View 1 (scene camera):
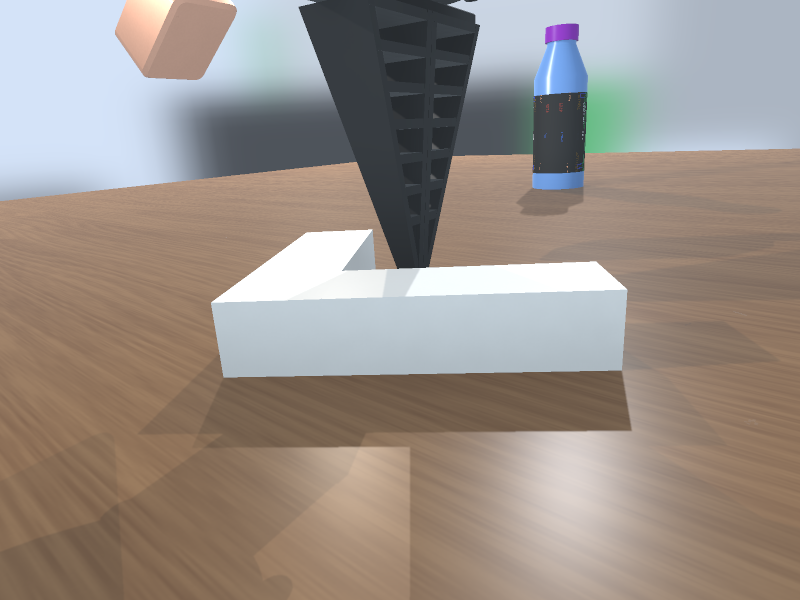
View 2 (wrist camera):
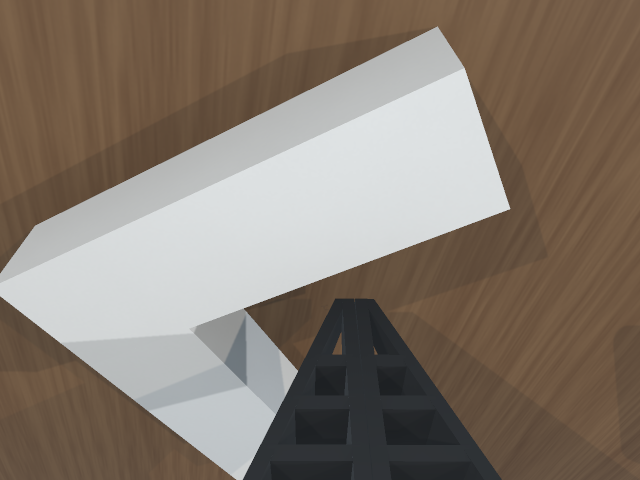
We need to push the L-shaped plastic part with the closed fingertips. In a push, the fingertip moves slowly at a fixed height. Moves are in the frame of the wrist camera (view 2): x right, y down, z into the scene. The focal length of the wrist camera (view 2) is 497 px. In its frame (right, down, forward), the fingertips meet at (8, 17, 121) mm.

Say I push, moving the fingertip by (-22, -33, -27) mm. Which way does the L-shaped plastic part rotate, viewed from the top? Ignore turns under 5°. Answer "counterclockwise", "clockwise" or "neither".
counterclockwise

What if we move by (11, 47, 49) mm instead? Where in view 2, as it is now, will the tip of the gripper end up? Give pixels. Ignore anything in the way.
(377, 427)
